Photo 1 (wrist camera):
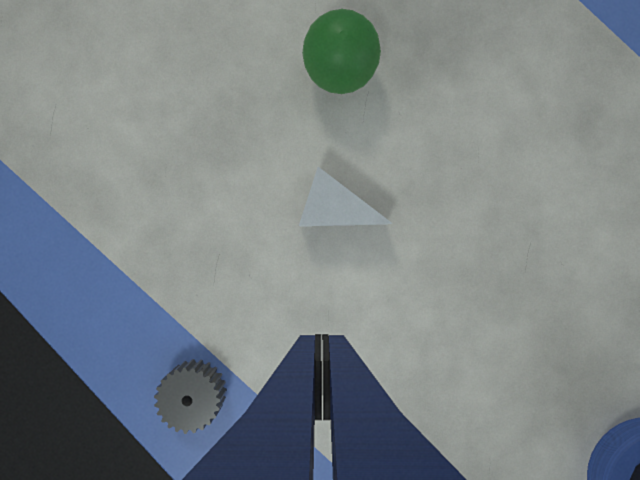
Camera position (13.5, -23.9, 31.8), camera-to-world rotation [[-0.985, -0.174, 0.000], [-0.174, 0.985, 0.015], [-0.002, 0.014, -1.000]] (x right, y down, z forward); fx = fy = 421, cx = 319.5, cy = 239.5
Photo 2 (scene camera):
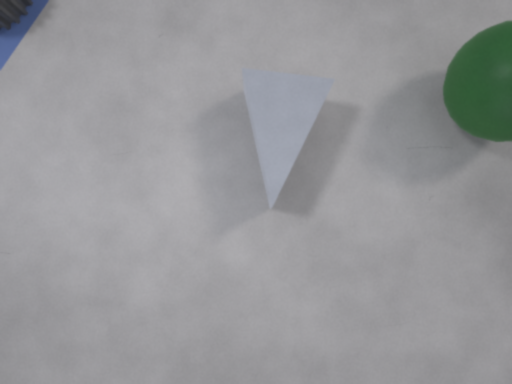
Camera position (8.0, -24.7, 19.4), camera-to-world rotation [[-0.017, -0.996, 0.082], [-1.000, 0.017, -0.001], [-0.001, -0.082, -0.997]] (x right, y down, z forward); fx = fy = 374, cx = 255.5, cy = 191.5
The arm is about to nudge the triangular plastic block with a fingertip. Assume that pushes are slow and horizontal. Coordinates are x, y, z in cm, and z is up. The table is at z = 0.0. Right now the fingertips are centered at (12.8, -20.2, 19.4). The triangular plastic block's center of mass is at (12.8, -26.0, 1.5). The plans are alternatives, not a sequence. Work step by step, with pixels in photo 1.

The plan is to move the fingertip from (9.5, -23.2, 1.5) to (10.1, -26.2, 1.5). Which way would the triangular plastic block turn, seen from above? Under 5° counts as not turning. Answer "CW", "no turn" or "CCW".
Center of mass: (335, 206)
Path: (373, 252) to (372, 210)
Looking along the push, its line passes 2.7 cm right of the center of mass.
Pushing on the right turns it counterclockwise.
Answer: CCW

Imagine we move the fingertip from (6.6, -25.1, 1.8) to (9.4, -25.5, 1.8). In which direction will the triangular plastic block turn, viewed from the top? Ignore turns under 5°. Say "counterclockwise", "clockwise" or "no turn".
Center of mass: (335, 206)
Path: (418, 233) to (381, 220)
The line of the push goes through the center of mass.
That leaves almost no lever to turn it.
Answer: no turn

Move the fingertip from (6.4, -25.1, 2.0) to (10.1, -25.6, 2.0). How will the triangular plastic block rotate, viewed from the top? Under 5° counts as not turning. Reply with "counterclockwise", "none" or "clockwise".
Center of mass: (335, 206)
Path: (422, 234) to (372, 217)
The line of the push goes through the center of mass.
That leaves almost no lever to turn it.
Answer: none

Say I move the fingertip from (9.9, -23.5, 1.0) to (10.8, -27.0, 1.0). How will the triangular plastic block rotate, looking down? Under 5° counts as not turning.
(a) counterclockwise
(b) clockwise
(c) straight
Center of mass: (335, 206)
Path: (368, 246) to (364, 197)
Looking along the push, its line passes 2.1 cm right of the center of mass.
Pushing on the right turns it counterclockwise.
Answer: a

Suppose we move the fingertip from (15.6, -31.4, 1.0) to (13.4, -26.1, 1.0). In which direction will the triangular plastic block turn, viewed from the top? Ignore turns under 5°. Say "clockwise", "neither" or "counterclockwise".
Center of mass: (335, 206)
Path: (310, 126) to (327, 204)
Looking along the push, its line passes 0.6 cm right of the center of mass.
Pushing on the right turns it counterclockwise.
Answer: counterclockwise
